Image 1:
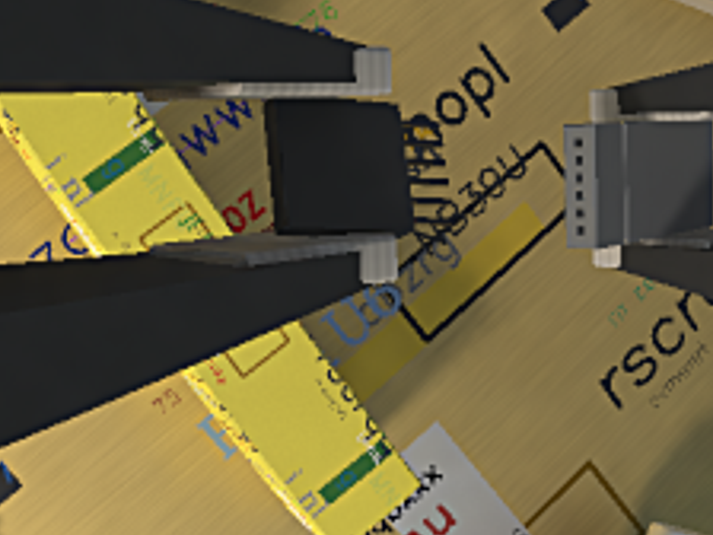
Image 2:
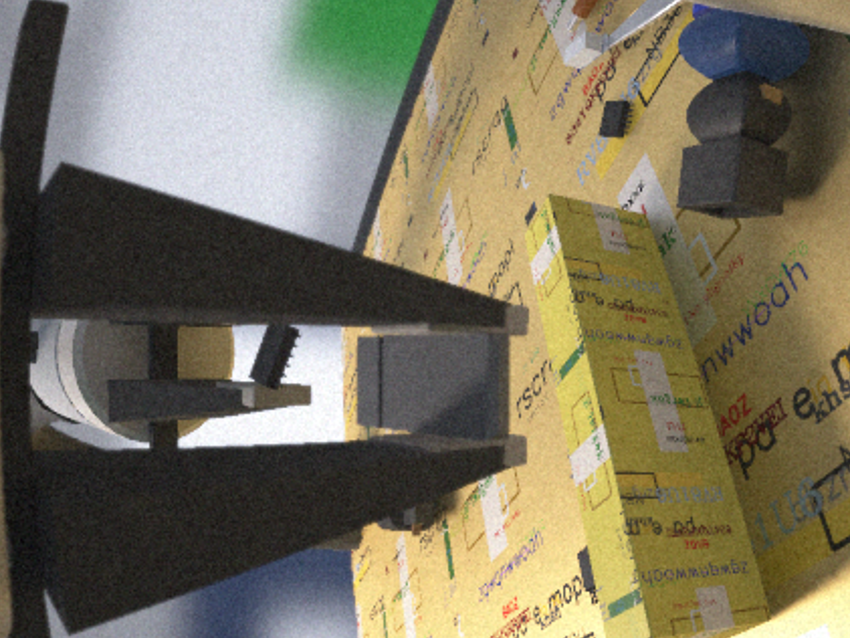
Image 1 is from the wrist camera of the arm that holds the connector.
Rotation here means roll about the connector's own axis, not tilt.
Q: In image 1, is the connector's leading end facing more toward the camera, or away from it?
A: Away
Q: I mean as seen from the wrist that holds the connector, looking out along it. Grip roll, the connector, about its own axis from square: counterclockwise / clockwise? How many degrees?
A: Counterclockwise, 19°
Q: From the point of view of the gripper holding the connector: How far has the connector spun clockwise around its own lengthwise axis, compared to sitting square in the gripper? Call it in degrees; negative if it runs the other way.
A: -19
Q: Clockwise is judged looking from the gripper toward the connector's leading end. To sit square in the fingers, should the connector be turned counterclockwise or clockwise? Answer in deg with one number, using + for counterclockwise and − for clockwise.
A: -19
